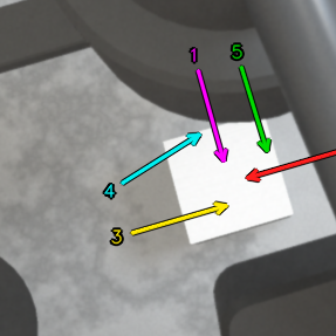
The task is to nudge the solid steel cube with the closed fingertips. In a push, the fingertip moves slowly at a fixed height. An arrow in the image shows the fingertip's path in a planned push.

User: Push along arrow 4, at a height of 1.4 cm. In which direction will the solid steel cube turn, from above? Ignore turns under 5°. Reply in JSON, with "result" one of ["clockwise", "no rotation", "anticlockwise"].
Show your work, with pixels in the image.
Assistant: The push goes from (122, 182) to (198, 134).
In the image, it goes mostly right.
The center of mass is at (229, 181).
The push's line passes above the center of mass.
Pushing right, above the center of mass, turns it clockwise.
Answer: {"result": "clockwise"}
